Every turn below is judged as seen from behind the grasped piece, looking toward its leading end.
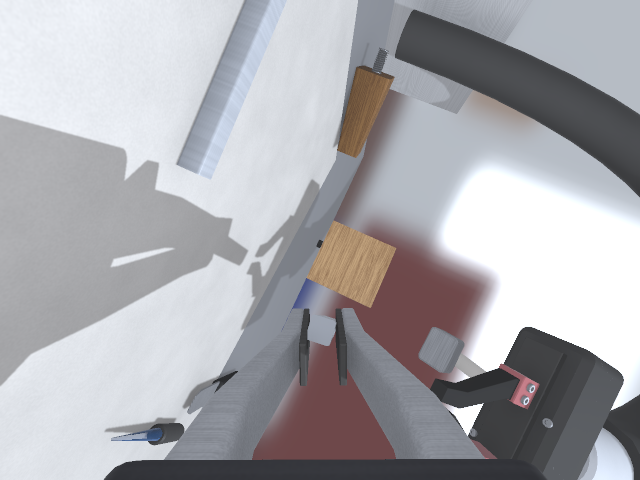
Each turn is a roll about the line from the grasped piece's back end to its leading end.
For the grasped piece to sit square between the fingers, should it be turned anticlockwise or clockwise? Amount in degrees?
Anticlockwise, 18 degrees
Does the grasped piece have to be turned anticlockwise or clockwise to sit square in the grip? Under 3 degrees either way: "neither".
Anticlockwise
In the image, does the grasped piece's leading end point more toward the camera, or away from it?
Away
